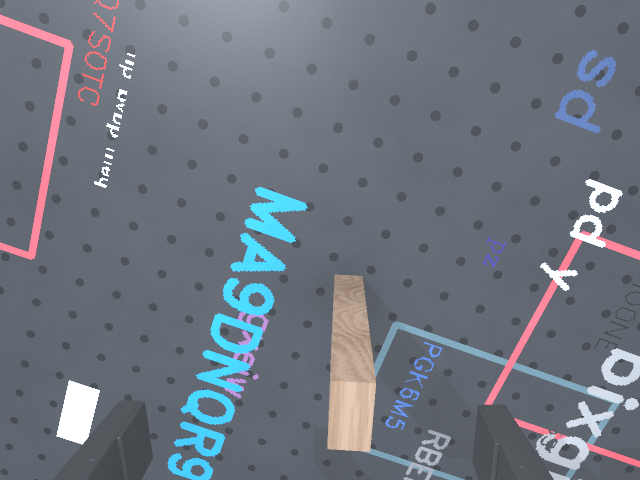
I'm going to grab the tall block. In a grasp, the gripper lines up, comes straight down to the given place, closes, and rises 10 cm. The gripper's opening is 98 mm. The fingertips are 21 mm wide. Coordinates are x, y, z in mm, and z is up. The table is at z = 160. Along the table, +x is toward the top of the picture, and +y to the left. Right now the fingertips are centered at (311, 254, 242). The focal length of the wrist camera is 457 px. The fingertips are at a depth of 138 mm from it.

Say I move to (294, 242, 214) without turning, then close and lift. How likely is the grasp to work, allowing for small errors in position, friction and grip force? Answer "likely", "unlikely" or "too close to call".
unlikely
